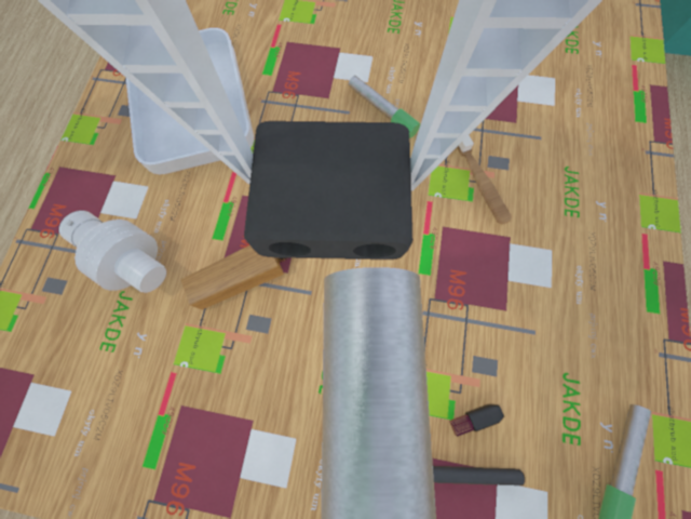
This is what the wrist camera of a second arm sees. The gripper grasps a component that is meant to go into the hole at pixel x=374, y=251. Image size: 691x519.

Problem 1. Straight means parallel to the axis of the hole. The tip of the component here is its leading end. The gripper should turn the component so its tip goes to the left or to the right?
So the tip goes to the right.
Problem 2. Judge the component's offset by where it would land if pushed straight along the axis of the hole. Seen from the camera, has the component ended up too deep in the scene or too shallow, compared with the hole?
Too shallow
